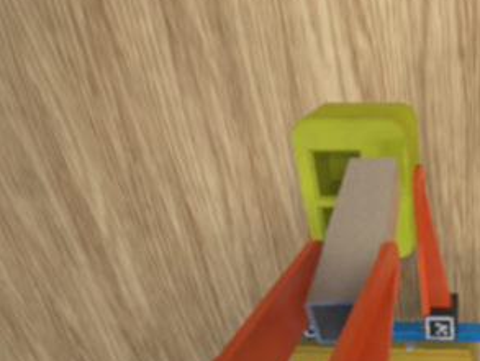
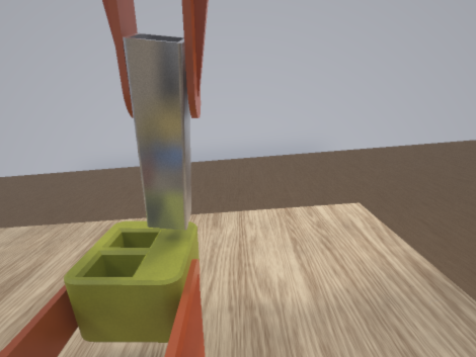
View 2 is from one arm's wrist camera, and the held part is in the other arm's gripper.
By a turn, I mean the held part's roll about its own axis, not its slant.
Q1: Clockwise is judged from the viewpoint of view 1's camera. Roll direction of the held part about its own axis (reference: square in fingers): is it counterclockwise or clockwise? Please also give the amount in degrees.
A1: Clockwise, 1°
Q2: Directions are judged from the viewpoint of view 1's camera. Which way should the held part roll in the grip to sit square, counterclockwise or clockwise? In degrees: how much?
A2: Counterclockwise, 1°
